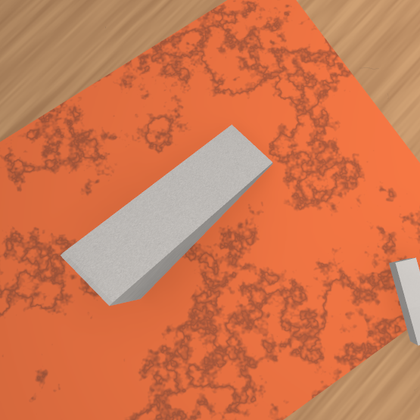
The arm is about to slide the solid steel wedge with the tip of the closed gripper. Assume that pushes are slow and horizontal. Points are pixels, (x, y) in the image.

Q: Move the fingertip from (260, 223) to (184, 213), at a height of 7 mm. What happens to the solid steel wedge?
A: It slides, and turns counterclockwise by about 25° (seen from above).
